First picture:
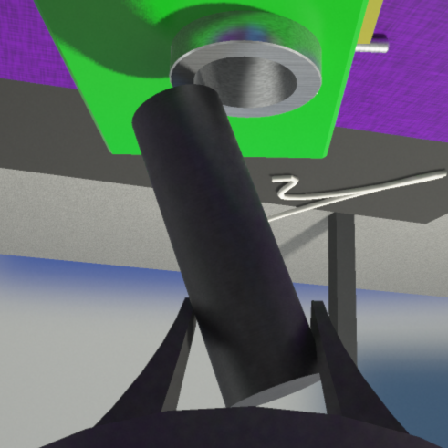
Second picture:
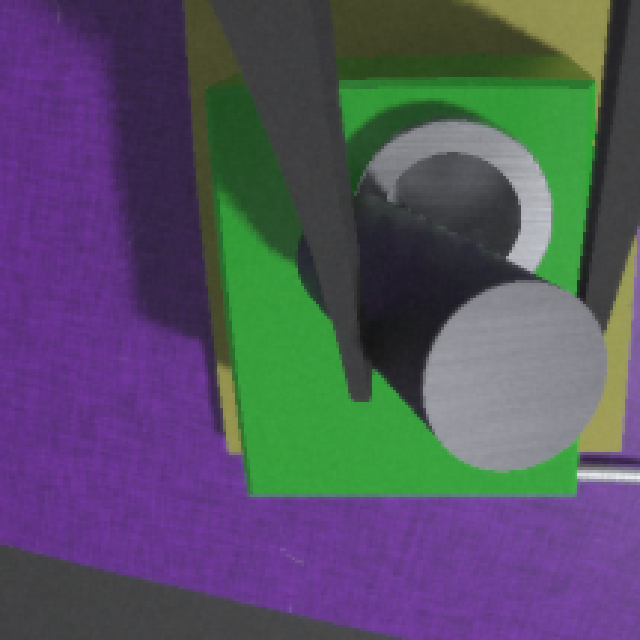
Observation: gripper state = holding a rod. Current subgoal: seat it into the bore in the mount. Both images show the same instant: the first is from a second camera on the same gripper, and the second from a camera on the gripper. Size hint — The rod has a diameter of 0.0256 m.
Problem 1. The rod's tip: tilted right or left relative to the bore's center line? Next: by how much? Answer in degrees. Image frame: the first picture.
Left, 20°
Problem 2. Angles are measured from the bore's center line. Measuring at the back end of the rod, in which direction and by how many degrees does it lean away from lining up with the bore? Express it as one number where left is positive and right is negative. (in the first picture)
-20°
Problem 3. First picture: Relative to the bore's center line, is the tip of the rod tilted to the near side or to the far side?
Far side
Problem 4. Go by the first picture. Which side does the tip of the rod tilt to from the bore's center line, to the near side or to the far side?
Far side
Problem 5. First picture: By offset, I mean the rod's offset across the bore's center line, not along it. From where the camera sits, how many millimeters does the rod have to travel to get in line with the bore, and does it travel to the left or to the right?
18.4 mm, to the right
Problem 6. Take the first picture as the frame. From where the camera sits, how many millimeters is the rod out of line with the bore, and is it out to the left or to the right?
18.4 mm, to the left
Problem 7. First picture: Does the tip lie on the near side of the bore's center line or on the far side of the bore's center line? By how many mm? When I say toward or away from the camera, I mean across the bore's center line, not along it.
Far side, 7.6 mm
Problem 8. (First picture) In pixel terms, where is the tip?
(176, 113)
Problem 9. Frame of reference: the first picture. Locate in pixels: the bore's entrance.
(245, 84)
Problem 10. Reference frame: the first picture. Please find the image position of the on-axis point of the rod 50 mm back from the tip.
(235, 275)
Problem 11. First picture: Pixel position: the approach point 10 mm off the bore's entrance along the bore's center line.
(244, 117)
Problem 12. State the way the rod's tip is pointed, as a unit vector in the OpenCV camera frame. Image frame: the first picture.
[-0.33, -0.88, 0.33]
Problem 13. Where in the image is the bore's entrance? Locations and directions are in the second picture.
(452, 218)
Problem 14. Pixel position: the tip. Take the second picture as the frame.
(358, 256)
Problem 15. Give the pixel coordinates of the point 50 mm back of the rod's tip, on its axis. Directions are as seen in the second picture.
(439, 317)
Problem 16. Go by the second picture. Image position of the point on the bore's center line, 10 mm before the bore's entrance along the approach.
(451, 231)
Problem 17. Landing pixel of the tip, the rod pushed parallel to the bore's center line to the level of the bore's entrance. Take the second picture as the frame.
(361, 248)
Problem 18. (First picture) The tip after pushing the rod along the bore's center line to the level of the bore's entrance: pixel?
(177, 93)
